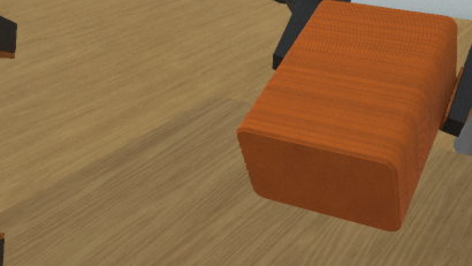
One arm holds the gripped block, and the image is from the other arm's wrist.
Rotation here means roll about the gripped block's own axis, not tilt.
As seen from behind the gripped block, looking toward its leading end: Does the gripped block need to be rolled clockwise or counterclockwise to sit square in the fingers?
Counterclockwise
